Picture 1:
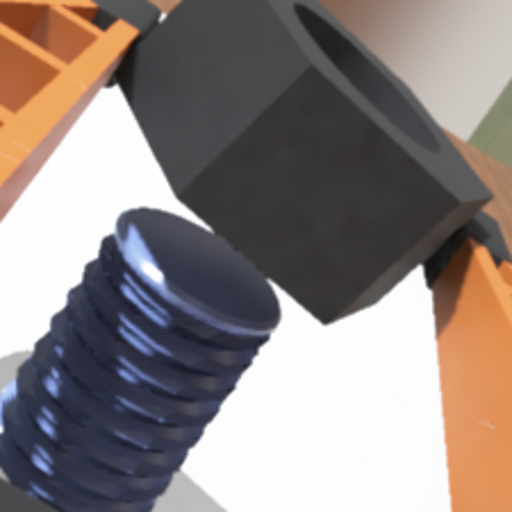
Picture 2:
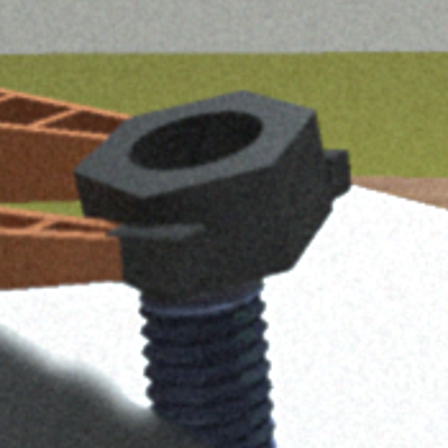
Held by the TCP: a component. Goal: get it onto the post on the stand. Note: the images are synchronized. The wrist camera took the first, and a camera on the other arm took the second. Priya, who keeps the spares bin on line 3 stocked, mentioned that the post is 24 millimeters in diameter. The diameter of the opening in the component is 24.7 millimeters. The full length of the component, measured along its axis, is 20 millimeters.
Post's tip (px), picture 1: (203, 262)
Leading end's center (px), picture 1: (247, 193)
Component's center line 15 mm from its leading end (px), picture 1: (335, 108)
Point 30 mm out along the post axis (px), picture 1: (342, 54)
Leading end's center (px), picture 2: (217, 241)
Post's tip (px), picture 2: (201, 285)
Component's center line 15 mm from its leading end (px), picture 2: (202, 167)
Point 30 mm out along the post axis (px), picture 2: (188, 125)
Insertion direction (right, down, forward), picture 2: [0.07, 1.00, 0.07]
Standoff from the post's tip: 8.6 mm
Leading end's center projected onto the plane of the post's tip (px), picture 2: (221, 287)
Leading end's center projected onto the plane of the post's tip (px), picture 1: (209, 250)
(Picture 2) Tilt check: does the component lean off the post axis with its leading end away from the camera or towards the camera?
Away
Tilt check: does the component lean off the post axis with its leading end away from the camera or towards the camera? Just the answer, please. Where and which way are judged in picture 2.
Away
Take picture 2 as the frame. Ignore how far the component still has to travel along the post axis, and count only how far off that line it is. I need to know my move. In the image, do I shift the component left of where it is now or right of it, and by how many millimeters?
Left of it, 3.7 mm
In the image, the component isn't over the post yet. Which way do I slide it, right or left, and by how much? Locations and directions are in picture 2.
Left, 3.7 mm
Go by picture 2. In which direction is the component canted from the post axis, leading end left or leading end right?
Right
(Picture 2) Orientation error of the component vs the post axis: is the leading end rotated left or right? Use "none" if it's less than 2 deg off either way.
Right
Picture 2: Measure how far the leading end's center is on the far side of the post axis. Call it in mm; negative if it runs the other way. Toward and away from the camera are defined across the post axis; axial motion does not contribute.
-2.8
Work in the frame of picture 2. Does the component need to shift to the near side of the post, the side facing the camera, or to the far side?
far
